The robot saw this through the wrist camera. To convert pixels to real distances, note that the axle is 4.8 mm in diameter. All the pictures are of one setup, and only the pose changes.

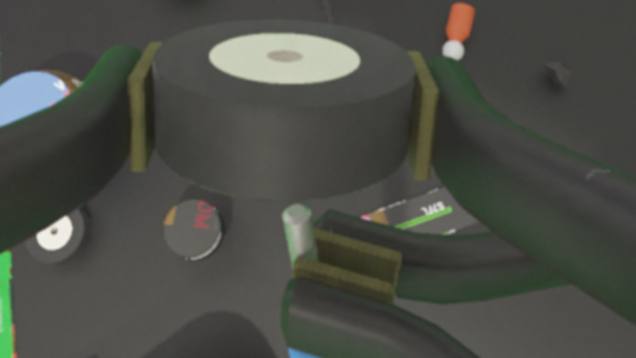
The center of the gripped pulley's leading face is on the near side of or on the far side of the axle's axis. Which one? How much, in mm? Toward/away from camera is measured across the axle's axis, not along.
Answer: 2.2 mm to the near side
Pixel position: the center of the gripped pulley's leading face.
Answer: (281, 140)
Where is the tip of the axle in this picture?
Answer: (296, 210)
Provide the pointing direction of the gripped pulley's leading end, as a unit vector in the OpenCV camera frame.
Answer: [-0.04, 0.95, 0.30]

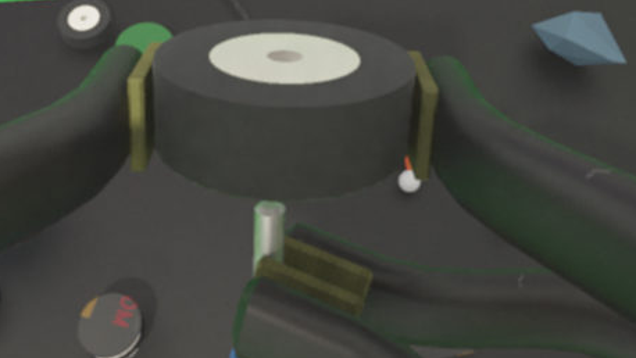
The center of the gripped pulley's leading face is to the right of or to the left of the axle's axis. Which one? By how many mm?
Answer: 1.5 mm right
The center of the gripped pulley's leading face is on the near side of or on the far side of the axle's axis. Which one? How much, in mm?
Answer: 0.9 mm to the far side
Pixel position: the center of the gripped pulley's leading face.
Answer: (281, 140)
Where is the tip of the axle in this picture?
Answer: (270, 203)
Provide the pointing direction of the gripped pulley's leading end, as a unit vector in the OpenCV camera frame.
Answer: [-0.04, 0.95, 0.30]

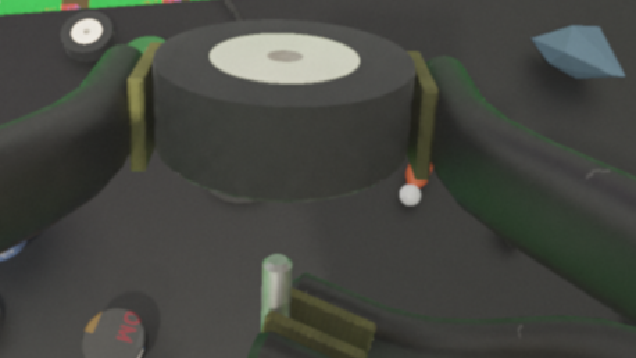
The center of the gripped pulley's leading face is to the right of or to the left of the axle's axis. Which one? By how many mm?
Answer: 0.0 mm
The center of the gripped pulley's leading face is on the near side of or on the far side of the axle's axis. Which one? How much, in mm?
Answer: 0.0 mm
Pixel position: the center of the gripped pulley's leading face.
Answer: (281, 140)
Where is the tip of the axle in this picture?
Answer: (277, 259)
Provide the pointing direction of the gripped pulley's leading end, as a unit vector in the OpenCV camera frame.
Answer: [-0.04, 0.95, 0.30]

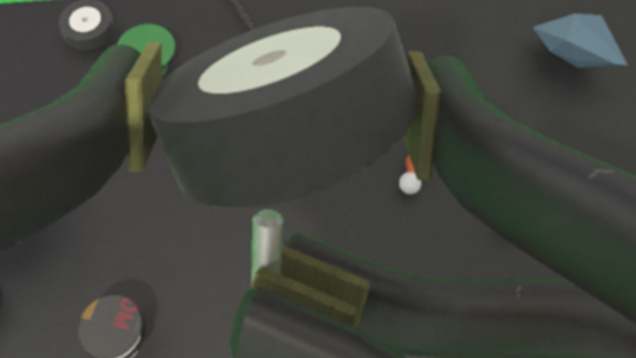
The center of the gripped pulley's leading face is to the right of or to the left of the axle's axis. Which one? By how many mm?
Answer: 4.3 mm right
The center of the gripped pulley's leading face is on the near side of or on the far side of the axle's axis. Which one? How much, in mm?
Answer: 1.1 mm to the far side
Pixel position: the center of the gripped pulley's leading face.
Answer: (298, 138)
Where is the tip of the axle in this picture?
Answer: (268, 214)
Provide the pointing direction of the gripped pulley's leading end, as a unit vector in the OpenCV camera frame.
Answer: [0.32, 0.91, 0.27]

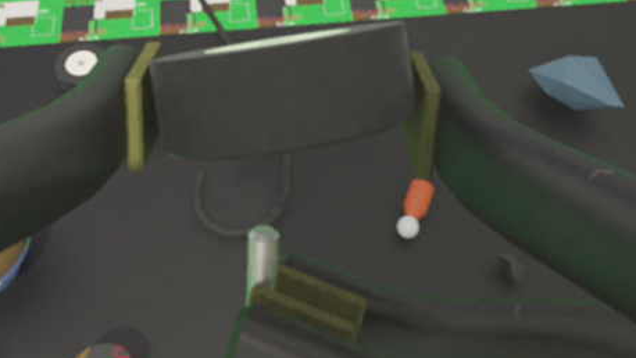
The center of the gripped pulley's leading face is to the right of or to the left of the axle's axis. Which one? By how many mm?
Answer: 3.7 mm right
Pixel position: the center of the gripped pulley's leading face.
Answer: (291, 130)
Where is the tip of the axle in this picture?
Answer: (263, 229)
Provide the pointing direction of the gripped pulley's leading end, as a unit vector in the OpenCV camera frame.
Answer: [0.15, 0.99, 0.03]
